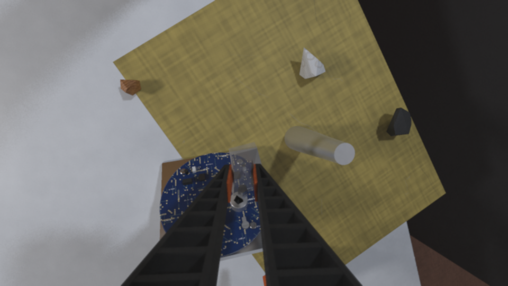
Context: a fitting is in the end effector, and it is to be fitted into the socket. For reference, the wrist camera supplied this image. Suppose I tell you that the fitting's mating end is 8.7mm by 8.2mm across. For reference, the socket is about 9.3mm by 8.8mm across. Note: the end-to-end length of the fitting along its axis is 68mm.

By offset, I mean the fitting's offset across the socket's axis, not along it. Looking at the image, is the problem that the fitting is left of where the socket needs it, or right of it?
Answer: It's right of it.

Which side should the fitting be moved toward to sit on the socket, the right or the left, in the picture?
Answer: left

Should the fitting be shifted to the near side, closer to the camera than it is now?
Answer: Yes

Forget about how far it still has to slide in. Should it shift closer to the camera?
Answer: Yes

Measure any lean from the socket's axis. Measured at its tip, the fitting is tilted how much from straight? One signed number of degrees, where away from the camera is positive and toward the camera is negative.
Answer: -3°

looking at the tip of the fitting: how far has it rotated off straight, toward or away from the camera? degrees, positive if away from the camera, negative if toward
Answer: -3°

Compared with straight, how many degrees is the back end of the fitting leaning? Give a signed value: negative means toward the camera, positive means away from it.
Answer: +3°
